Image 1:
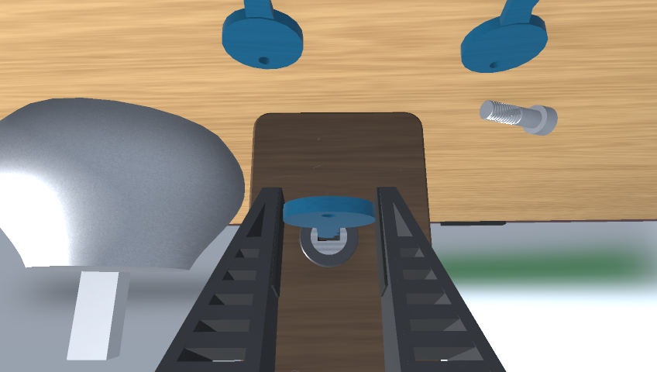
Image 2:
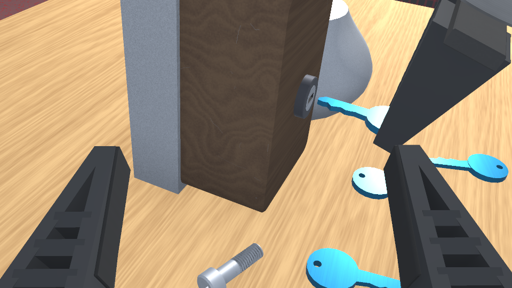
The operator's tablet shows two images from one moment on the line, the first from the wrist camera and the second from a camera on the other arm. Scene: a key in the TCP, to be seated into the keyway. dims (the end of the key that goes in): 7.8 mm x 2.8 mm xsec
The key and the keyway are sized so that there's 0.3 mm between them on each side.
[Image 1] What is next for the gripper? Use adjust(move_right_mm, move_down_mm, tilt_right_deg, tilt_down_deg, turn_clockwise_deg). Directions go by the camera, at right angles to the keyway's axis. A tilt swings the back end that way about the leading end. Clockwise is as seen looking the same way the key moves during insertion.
adjust(0.0, 0.2, 0, 0, 0)
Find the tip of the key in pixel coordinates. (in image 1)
(329, 234)
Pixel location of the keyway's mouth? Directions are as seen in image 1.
(328, 236)
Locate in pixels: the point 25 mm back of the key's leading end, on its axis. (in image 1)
(329, 222)
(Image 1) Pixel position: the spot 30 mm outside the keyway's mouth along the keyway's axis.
(328, 222)
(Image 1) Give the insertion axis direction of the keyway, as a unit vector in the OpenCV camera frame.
[0.00, 0.26, 0.96]
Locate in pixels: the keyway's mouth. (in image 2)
(310, 98)
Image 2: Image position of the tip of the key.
(318, 100)
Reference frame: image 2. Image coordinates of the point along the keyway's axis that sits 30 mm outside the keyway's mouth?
(367, 114)
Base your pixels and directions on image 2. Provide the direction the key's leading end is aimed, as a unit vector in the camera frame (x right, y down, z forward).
[-0.91, -0.31, 0.28]
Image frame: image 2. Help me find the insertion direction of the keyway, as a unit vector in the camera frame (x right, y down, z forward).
[-0.91, -0.30, 0.28]
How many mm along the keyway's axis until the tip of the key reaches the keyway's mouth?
4.1 mm
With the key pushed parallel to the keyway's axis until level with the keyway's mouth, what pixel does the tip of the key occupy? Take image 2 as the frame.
(310, 98)
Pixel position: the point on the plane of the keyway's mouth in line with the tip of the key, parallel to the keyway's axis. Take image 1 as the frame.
(329, 235)
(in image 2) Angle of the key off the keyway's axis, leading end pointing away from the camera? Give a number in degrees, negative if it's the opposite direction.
0
